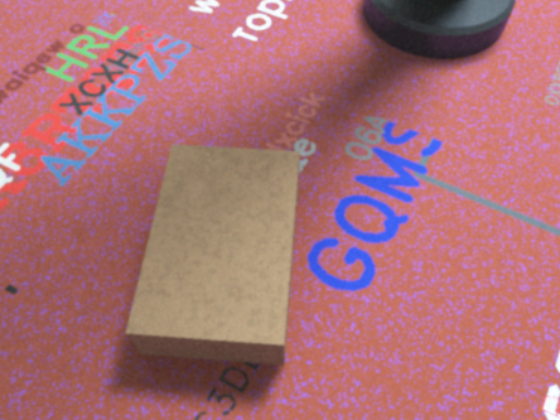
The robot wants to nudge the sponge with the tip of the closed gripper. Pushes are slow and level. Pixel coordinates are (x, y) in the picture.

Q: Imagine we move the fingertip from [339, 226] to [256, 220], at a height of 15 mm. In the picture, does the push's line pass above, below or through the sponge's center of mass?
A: Above it

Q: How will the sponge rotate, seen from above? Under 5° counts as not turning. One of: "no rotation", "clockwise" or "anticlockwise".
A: anticlockwise
